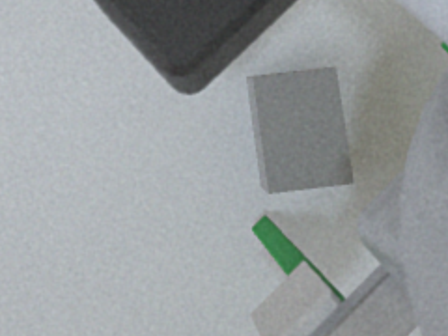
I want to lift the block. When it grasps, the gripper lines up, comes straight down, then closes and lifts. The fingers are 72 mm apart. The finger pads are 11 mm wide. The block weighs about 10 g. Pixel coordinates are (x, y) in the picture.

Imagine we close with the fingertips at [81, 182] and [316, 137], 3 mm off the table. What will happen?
A finger hits the block on the way in.
